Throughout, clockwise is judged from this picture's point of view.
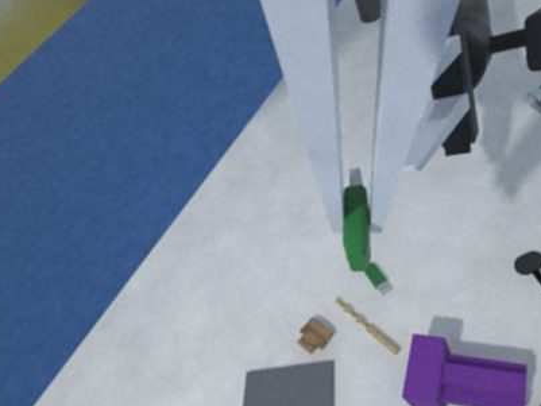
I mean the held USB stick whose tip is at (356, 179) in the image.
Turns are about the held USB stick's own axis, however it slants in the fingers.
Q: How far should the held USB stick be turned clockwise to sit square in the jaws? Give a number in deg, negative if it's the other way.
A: +7.4
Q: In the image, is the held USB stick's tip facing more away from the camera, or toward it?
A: Away
